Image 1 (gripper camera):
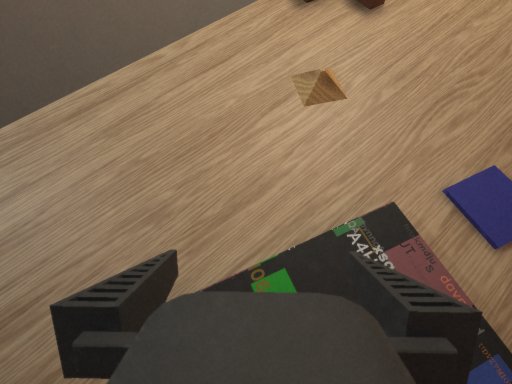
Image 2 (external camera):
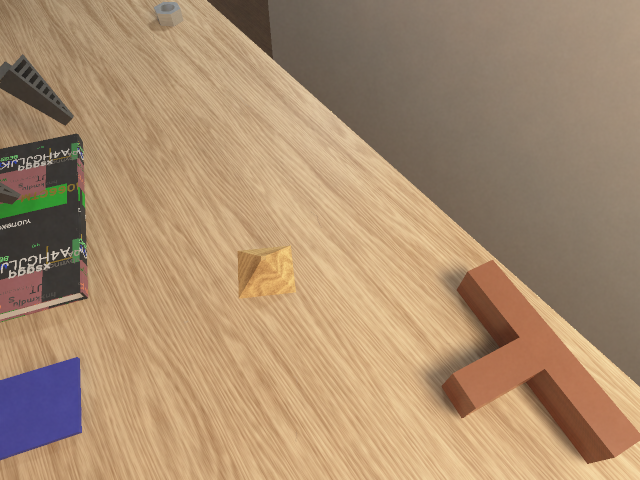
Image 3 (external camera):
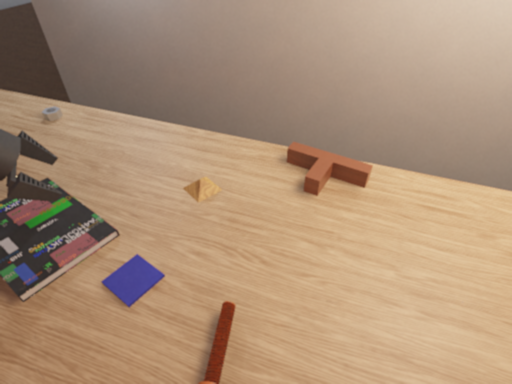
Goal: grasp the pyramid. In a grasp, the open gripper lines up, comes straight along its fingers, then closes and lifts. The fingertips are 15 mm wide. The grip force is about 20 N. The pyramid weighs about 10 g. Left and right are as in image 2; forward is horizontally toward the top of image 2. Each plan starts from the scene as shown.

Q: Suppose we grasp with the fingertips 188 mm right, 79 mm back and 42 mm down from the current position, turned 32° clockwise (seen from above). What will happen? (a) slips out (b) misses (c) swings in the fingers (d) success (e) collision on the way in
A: a

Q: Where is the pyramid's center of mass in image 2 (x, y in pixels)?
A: (265, 267)

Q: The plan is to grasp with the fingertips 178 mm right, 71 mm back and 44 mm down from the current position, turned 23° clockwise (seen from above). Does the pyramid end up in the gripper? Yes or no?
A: No

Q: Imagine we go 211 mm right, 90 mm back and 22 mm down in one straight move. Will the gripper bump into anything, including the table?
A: No
